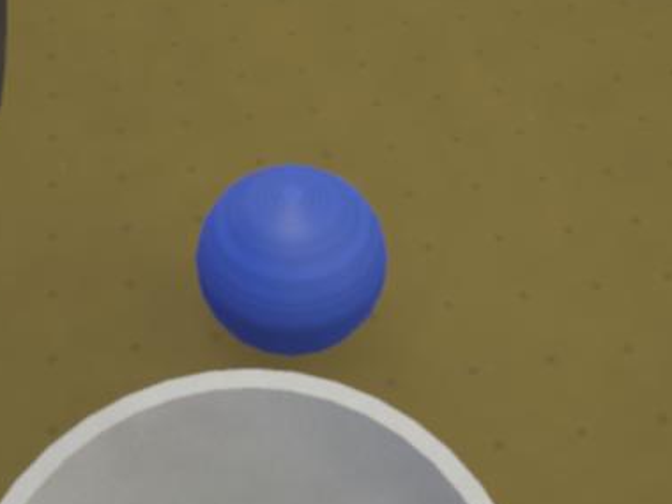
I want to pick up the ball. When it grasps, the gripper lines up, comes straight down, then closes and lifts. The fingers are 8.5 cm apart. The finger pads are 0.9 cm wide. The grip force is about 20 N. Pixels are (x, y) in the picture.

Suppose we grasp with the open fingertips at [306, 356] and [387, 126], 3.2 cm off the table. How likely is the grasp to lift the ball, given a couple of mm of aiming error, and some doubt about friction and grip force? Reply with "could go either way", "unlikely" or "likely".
could go either way
